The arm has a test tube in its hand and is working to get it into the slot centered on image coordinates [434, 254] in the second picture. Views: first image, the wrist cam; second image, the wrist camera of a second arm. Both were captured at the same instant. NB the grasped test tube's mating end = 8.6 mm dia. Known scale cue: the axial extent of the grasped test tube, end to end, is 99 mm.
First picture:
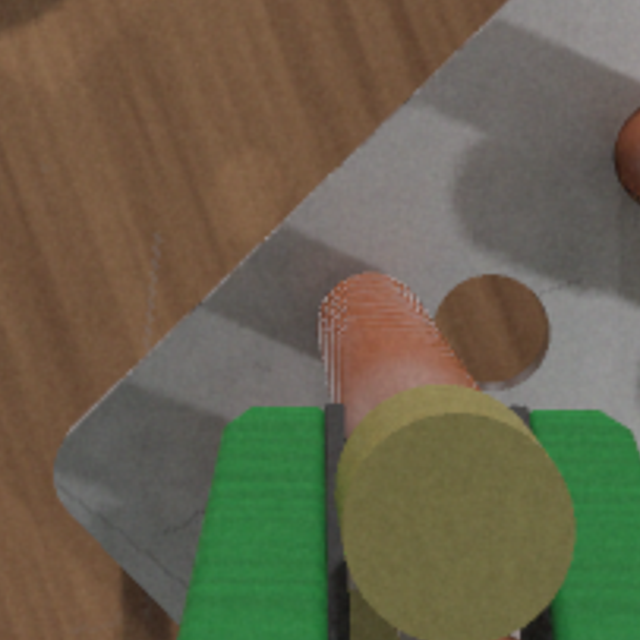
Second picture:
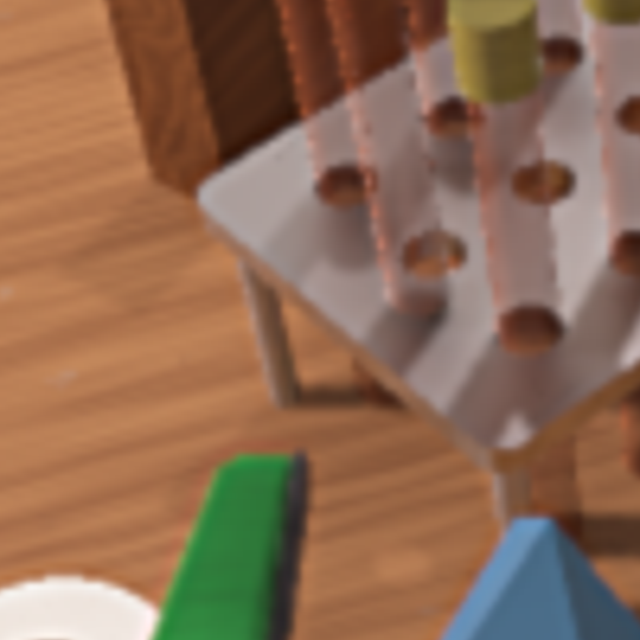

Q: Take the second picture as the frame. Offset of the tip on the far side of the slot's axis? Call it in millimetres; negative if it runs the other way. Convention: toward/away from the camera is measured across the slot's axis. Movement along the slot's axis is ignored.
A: -9
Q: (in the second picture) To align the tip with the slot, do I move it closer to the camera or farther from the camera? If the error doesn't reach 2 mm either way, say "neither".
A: farther
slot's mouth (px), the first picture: (491, 332)
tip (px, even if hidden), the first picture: (370, 326)
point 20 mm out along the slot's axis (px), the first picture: (511, 364)
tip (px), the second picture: (421, 295)
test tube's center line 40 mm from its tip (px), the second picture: (377, 64)
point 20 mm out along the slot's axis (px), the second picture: (417, 146)
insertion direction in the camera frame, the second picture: [0.11, 0.73, 0.68]
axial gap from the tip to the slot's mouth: 2 mm
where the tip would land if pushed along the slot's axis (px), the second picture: (422, 304)
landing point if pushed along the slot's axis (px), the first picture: (370, 323)
